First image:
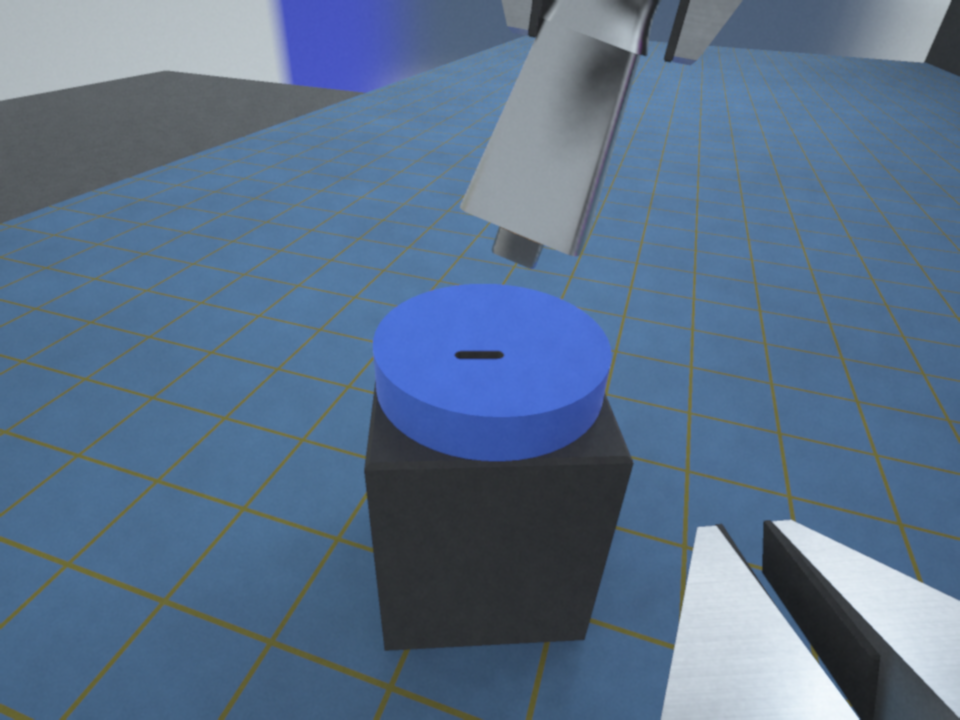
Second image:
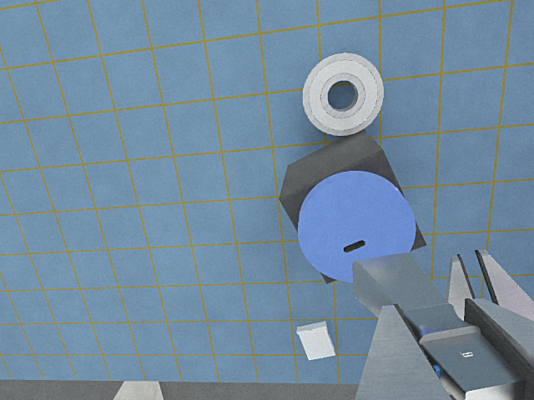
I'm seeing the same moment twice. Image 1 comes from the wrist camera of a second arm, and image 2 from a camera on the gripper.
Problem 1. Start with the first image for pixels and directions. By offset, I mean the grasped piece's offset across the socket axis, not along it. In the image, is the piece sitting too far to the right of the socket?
Yes
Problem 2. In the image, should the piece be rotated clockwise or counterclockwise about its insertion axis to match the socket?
counterclockwise
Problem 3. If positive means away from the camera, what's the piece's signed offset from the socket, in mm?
+0.8 mm
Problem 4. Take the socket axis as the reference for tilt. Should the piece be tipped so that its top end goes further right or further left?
left
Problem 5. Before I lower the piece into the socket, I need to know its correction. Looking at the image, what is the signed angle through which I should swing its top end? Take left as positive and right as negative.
14.5°
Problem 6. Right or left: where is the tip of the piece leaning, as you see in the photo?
left
